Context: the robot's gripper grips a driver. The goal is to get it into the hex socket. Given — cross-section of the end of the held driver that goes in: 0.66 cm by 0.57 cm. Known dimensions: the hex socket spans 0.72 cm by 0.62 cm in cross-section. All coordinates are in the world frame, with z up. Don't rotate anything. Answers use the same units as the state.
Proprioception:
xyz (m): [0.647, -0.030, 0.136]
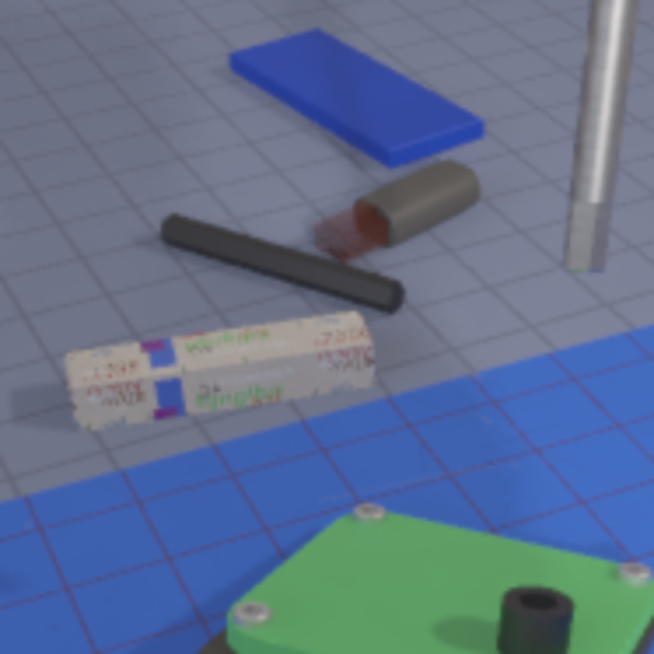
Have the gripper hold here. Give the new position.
[0.647, -0.030, 0.136]
